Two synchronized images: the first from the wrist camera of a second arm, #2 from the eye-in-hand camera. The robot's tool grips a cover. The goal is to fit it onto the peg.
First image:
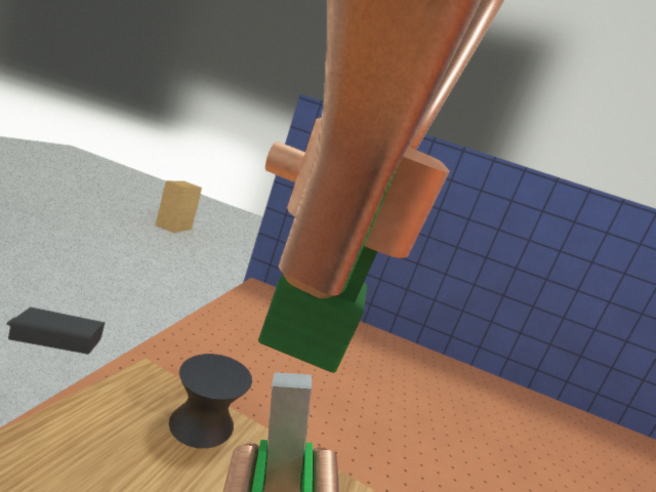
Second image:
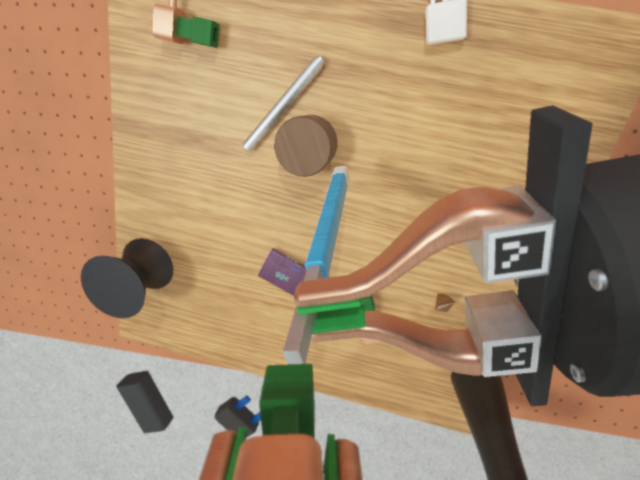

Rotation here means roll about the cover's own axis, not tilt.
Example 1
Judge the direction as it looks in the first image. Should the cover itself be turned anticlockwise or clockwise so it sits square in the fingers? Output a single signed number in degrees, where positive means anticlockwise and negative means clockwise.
-8
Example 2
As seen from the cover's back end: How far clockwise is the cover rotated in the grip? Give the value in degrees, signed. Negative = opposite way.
-8
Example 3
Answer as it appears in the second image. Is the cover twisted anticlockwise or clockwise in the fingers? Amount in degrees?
8° anticlockwise
